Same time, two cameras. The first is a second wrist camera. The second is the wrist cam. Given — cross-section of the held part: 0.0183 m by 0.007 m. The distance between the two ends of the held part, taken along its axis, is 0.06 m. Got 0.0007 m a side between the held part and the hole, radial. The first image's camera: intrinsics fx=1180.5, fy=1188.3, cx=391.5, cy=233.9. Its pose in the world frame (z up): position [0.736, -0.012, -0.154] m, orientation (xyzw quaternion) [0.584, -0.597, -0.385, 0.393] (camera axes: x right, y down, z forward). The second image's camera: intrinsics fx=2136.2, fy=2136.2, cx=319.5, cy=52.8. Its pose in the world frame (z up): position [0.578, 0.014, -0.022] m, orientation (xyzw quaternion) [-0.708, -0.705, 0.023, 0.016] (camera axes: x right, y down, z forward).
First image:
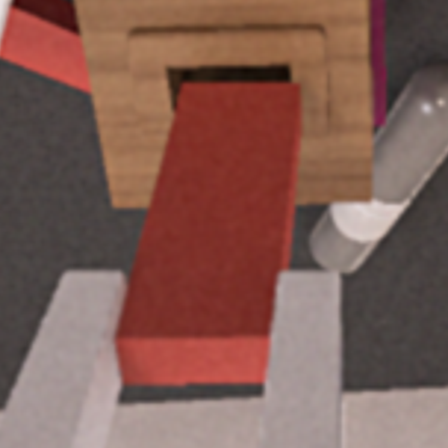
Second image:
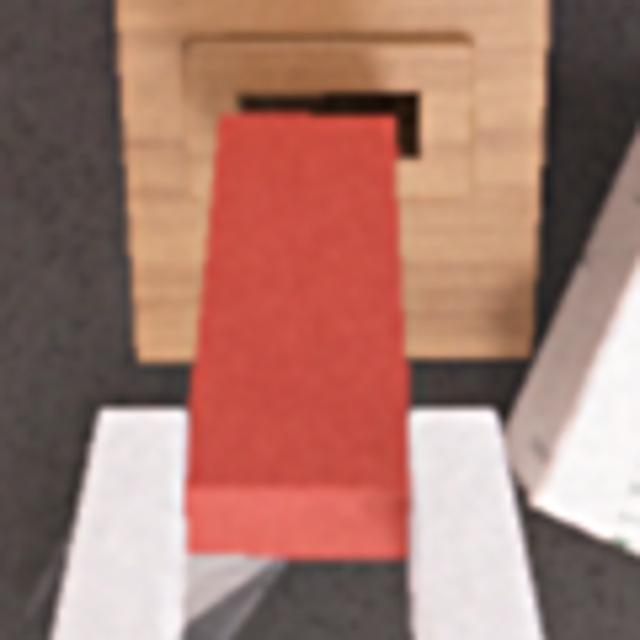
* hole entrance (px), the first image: (230, 89)
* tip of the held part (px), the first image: (243, 102)
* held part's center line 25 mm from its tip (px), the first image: (227, 191)
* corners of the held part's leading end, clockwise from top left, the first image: (182, 82), (300, 82), (302, 121), (187, 122)
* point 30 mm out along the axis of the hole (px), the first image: (209, 194)
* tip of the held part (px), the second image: (306, 143)
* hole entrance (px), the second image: (329, 126)
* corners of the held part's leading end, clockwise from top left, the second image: (218, 114), (394, 115), (392, 173), (219, 171)
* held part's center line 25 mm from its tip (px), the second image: (303, 278)
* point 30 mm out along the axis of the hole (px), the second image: (328, 285)
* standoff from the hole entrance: 4.0 mm
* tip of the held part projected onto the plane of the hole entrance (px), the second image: (306, 124)
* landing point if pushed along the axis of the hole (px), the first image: (245, 89)
